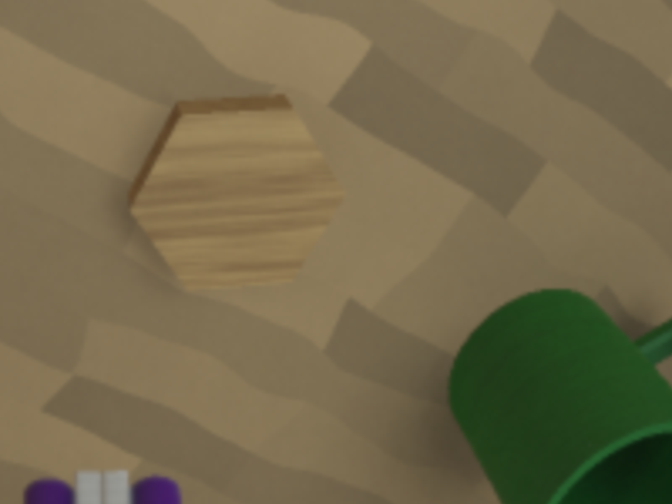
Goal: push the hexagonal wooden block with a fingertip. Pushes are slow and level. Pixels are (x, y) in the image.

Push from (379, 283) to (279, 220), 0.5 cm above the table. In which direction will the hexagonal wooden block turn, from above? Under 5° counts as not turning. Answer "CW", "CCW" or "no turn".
no turn
